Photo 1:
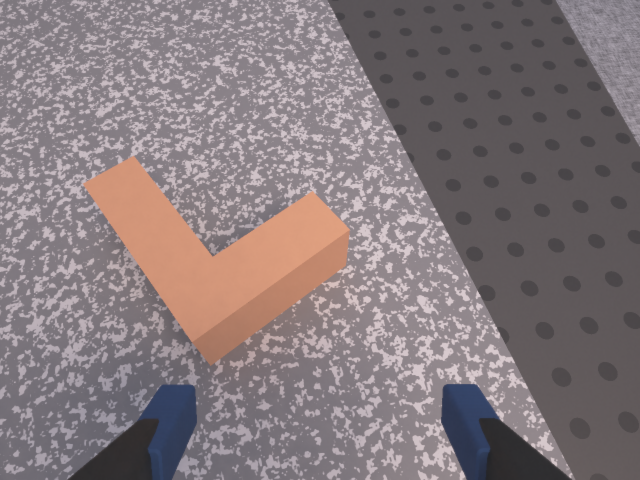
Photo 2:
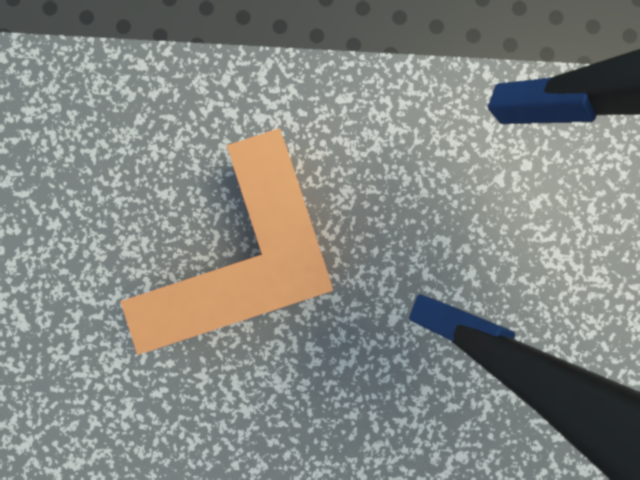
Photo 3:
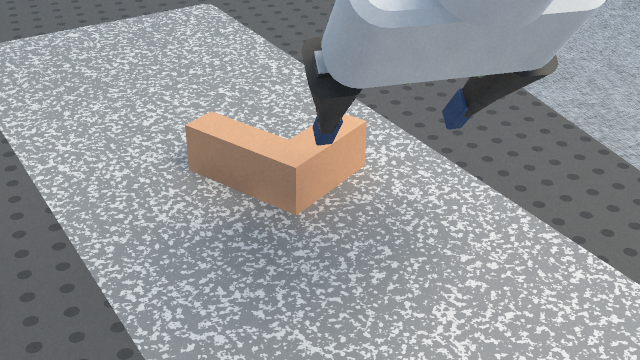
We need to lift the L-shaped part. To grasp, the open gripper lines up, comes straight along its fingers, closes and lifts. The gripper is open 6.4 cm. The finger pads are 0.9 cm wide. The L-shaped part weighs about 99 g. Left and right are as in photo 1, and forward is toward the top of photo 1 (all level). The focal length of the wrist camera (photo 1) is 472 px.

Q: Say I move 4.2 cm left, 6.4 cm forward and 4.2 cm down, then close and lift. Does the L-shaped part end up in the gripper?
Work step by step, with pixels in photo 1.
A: Open fingertips: [134, 258] and [293, 258]
Their height above the table: 2.6 cm
Way in: a finger hits the L-shaped part at [293, 269].
Answer: No
